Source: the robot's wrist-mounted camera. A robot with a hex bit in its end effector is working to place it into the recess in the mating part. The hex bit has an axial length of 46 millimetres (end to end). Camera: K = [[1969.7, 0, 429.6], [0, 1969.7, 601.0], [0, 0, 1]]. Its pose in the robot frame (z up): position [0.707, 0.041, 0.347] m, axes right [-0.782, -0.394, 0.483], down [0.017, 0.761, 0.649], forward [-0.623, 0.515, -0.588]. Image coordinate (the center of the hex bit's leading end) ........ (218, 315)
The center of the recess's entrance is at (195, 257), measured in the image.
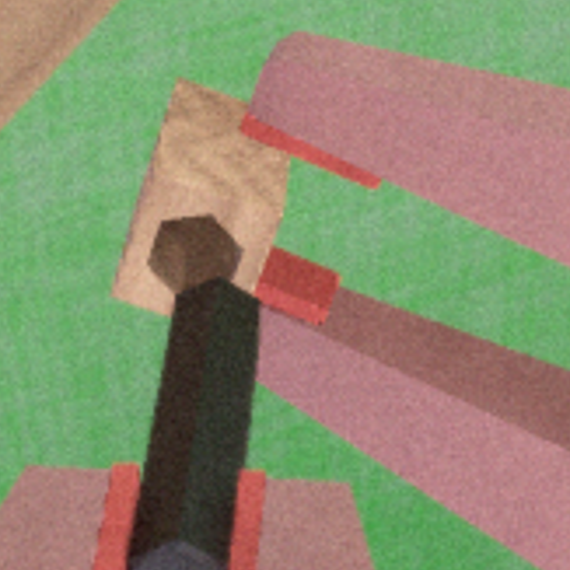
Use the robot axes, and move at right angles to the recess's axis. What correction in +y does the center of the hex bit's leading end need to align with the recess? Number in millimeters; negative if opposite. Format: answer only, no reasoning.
-2

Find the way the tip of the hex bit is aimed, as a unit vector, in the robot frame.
[-0.50, -0.05, -0.87]

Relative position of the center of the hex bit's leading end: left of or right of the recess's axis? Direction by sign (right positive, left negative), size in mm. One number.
+3

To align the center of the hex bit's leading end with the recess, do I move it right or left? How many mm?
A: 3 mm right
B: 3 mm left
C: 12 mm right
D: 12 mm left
B

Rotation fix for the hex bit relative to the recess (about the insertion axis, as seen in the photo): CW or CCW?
CW

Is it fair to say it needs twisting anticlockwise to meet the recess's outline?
No

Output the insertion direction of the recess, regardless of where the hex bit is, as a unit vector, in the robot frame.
[-0.51, 0.00, -0.86]

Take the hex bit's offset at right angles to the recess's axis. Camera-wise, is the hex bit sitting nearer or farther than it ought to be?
farther

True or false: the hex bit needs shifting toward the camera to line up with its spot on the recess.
True

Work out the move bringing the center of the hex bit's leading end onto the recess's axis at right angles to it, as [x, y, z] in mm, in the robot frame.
[3.3, -2.1, -2.0]

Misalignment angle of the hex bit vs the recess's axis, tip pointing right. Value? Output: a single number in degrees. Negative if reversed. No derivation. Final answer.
-1

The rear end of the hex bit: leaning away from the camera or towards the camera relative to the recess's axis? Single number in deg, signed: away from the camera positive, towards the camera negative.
+3

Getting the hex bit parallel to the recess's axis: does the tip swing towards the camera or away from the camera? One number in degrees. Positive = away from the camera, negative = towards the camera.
+3

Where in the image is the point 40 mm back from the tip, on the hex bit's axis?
(183, 551)

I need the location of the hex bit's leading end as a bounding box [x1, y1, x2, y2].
[182, 280, 255, 350]

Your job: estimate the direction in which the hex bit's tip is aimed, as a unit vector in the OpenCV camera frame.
[-0.01, -0.61, 0.79]

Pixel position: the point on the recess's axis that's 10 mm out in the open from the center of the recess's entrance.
(186, 300)

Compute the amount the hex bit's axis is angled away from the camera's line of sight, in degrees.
30°

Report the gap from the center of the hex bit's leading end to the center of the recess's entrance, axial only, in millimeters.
6 mm

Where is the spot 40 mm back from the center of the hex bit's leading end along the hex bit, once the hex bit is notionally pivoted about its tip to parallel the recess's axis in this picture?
(181, 530)

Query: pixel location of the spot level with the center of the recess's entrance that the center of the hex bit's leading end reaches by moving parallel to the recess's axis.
(223, 287)

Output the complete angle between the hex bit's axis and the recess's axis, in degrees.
3°
